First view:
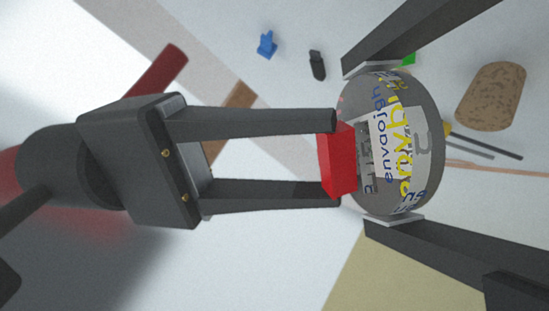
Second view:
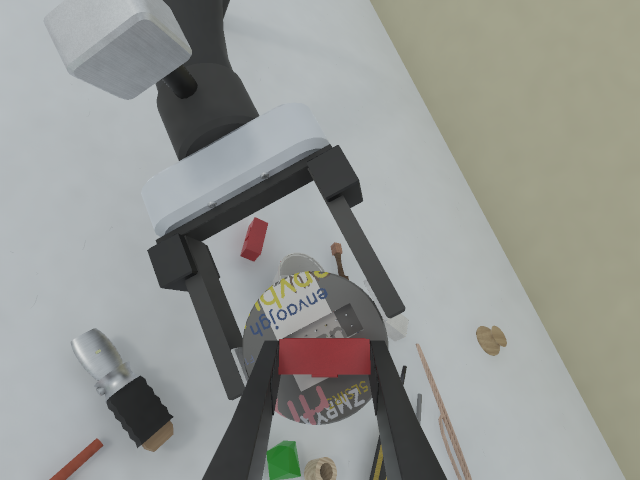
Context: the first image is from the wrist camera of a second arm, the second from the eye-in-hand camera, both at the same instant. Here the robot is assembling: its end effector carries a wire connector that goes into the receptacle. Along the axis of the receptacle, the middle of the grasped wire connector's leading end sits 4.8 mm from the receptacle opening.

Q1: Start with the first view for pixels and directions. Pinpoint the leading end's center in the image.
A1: [349, 155]

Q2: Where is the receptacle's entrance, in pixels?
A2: [365, 158]

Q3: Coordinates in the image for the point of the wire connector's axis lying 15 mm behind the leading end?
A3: [325, 163]

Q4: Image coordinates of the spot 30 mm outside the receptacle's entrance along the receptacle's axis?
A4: [311, 166]

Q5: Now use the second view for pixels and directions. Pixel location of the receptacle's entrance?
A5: [322, 334]

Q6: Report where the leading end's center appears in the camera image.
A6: [324, 353]

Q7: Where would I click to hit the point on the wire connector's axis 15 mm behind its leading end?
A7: [324, 356]

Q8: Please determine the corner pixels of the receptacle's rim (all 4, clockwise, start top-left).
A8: [282, 338], [350, 302], [363, 329], [294, 365]

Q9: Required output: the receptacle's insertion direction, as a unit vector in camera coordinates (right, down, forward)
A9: [0.14, 0.16, 0.98]

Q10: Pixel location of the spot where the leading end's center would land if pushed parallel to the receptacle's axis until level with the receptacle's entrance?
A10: [325, 351]

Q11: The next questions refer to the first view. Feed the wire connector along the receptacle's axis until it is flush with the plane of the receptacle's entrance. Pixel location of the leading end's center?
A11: [357, 154]

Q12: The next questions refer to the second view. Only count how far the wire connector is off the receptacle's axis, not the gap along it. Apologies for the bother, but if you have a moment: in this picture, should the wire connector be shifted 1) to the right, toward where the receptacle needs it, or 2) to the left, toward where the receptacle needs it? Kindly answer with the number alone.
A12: 2

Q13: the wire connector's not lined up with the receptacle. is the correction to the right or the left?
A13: to the left

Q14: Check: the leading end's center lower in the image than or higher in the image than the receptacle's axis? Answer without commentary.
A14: Lower

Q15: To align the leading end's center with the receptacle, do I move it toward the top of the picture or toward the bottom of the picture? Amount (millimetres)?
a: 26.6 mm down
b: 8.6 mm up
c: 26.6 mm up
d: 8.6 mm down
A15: b

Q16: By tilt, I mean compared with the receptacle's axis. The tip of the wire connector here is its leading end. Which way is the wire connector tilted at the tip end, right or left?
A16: Left

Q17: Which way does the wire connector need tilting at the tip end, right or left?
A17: Right

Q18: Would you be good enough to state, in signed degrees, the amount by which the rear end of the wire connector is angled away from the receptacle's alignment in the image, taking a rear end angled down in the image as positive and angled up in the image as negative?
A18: -4.2°

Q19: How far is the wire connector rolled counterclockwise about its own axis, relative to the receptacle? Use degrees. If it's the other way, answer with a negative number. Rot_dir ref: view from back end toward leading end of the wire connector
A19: -26.9

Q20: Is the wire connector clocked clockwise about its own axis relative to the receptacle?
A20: Yes
